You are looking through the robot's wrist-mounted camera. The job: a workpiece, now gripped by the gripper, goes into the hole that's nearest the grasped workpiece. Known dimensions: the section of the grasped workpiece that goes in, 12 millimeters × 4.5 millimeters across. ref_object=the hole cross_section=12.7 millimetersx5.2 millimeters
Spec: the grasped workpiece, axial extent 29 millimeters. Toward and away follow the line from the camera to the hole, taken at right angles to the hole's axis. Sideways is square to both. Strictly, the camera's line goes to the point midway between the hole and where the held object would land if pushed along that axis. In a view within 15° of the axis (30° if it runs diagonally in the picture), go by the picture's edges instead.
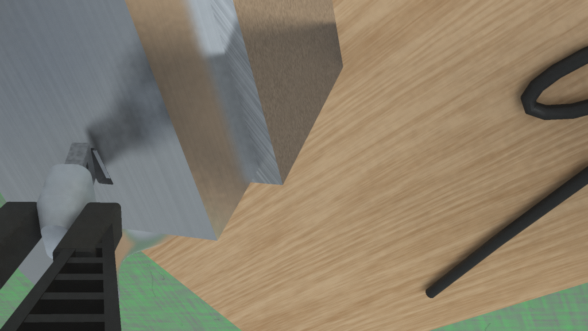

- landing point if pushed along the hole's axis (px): (89, 154)
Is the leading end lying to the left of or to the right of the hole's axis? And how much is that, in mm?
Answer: 4 mm left
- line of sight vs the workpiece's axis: 41.3°
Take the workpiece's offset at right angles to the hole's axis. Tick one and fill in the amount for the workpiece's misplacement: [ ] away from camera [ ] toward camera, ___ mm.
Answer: Toward camera, 2 mm
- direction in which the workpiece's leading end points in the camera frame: [-0.06, -0.64, 0.77]
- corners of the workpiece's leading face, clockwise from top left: (71, 141), (89, 142), (96, 178), (78, 177)
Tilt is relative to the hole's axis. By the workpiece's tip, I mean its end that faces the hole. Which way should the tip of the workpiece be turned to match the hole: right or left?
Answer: Right
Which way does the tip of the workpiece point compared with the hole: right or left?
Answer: Left
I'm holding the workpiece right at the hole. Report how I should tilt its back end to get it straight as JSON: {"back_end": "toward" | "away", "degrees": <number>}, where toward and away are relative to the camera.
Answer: {"back_end": "away", "degrees": 16.7}
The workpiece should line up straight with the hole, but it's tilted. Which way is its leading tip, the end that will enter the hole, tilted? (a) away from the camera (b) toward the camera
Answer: a
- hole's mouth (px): (97, 166)
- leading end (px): (84, 160)
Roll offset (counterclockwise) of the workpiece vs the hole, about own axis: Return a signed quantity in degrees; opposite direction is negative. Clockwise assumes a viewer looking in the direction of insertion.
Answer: -15.0
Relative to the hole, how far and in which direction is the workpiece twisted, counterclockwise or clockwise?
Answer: It's twisted 15.0° clockwise.
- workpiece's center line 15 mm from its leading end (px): (71, 199)
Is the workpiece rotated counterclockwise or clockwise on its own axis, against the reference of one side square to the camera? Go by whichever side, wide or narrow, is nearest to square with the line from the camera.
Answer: counterclockwise
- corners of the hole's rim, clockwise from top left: (79, 147), (96, 148), (114, 184), (98, 183)
